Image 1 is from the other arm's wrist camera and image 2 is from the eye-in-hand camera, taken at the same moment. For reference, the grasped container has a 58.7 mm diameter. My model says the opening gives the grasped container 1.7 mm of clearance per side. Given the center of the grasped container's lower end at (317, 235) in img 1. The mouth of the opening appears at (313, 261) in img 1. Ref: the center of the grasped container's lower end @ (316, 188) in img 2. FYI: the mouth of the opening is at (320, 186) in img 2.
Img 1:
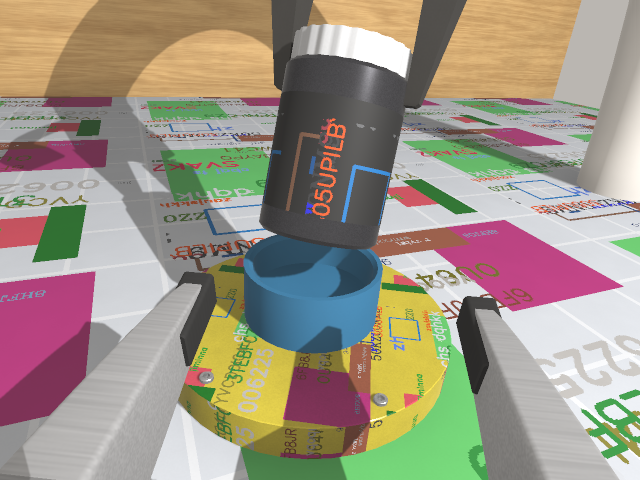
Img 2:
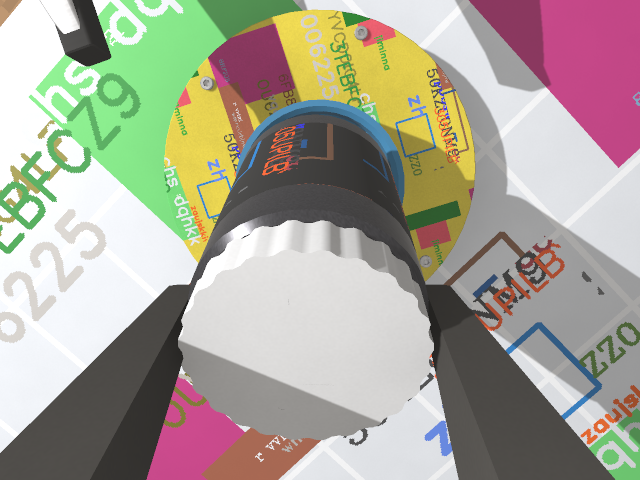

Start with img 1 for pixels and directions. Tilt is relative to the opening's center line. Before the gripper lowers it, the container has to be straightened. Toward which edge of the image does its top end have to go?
Left
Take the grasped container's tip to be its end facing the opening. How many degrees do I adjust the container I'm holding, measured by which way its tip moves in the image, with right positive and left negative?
7°
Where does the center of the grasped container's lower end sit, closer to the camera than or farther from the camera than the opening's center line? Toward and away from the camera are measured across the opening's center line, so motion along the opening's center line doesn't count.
Closer
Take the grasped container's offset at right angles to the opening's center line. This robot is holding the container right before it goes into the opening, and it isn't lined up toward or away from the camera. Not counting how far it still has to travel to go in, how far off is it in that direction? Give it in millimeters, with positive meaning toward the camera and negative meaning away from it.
+1 mm
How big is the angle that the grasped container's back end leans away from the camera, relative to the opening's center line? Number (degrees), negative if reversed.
+18
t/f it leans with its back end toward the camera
false
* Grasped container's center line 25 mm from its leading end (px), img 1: (326, 185)
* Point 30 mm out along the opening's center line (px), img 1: (317, 207)
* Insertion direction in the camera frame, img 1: [-0.06, 0.89, 0.45]
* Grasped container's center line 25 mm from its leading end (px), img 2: (314, 218)
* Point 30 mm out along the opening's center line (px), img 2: (318, 193)
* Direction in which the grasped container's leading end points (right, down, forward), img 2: [0.00, -0.49, 0.87]
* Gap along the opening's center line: 15 mm
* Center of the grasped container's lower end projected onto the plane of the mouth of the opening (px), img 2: (317, 185)
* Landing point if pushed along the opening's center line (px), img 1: (315, 262)
